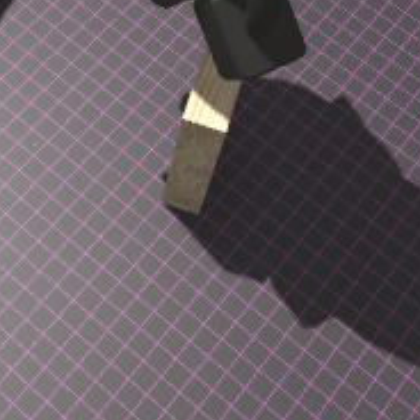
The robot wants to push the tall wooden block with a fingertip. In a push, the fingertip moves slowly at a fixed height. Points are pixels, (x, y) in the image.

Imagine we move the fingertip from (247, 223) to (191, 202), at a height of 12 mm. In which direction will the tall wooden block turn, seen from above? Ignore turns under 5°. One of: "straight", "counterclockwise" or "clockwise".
clockwise

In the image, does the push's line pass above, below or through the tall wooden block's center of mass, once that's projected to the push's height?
Below it

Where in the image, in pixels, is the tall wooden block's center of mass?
(202, 132)

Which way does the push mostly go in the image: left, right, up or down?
left
